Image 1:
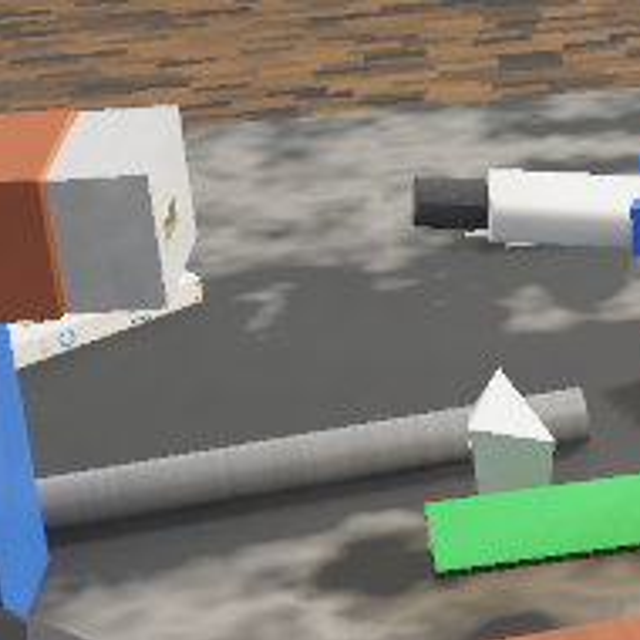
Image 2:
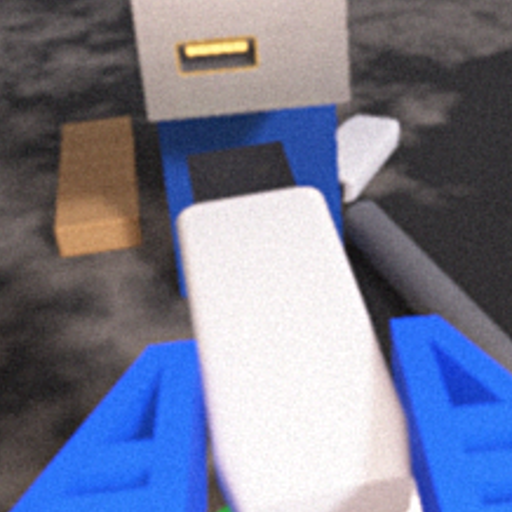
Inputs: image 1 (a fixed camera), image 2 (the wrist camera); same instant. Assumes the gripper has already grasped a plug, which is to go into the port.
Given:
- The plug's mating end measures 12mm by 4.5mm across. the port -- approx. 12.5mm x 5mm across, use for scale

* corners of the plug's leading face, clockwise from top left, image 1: x=413, y=175, x=414, y=201, x=412, y=228, x=412, y=201
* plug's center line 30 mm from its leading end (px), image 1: x=598, y=210
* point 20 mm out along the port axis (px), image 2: x=220, y=102

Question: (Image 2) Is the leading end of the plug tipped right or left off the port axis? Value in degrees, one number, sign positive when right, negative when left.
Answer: -6

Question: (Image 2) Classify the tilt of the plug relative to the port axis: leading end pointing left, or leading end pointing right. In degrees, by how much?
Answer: left, 6°
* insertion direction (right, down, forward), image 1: [-1.00, 0.06, 0.05]
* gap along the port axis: 39.6 mm

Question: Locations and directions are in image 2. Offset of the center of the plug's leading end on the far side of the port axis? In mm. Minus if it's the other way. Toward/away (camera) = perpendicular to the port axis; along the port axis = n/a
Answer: -0.1
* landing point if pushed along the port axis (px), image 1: x=171, y=217

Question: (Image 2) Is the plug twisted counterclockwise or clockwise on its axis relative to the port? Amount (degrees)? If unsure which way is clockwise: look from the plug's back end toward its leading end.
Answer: counterclockwise, 1°

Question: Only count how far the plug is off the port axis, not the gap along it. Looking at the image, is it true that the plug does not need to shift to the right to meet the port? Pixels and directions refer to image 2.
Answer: Yes

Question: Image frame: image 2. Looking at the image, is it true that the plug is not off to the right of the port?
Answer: No
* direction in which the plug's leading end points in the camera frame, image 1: [-0.99, -0.03, -0.10]
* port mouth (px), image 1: x=169, y=220
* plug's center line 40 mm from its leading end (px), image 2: x=300, y=406

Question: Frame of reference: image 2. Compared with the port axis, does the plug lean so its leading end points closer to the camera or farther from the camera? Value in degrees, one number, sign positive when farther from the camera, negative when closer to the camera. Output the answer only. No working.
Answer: -9

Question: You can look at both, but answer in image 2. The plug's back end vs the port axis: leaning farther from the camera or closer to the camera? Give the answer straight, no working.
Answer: farther
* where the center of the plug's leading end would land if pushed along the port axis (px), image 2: x=225, y=54
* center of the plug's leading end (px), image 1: x=413, y=201
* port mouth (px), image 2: x=217, y=55
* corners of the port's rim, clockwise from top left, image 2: x=176, y=44, x=254, y=37, x=257, y=66, x=180, y=73
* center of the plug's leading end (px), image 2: x=235, y=161

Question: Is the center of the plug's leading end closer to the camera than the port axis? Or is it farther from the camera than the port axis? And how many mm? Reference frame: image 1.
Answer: farther, 1.2 mm

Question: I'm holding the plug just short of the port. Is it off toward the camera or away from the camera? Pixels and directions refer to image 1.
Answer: It's off away from the camera.
